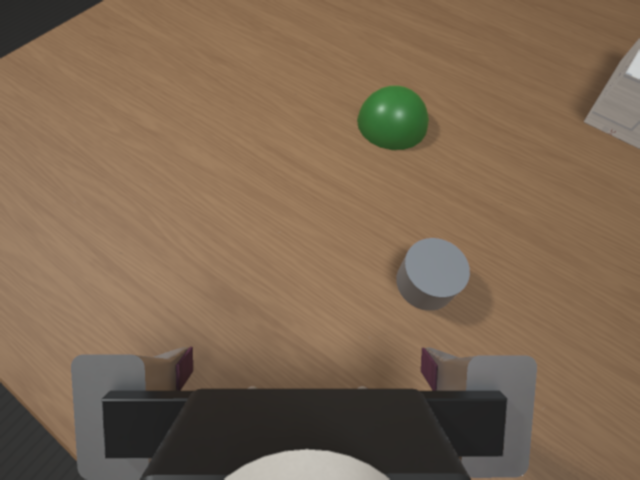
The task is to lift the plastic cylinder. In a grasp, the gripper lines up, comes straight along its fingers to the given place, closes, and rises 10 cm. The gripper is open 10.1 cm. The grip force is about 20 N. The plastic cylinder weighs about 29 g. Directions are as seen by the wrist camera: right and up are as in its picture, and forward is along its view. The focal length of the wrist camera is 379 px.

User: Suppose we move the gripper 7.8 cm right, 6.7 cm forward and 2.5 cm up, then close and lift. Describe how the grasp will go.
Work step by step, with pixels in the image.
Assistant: Open fingertips: (355, 283) and (516, 285)
Their height above the table: 1.8 cm
Way in: clear.
The fingers overlap it by 1.3 cm from their tips.
Width at the pads: 3.7 cm
Once gripped, the pads press on it about 10° from head-on.
Weight: about 29 g
Center of mass: (431, 274)
The pads can hold that.
Answer: It's held firmly, and lifts cleanly.
